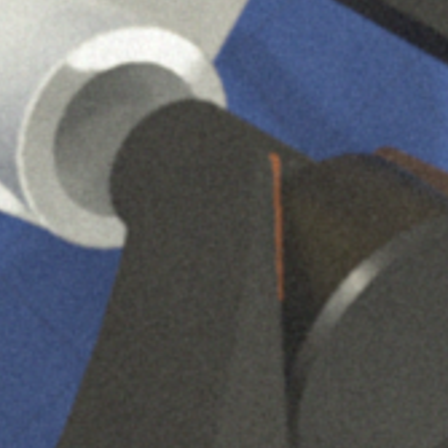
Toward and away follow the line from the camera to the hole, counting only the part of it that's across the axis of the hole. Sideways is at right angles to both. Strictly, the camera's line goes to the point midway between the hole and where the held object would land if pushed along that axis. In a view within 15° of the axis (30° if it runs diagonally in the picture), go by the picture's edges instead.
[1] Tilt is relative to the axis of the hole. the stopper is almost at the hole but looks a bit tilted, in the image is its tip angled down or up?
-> its tip is angled up.

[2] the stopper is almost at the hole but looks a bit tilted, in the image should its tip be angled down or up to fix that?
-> its tip should be angled down.

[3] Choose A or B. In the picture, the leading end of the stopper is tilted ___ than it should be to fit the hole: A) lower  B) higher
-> B

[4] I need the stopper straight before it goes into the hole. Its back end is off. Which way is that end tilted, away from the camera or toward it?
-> Away from the camera.
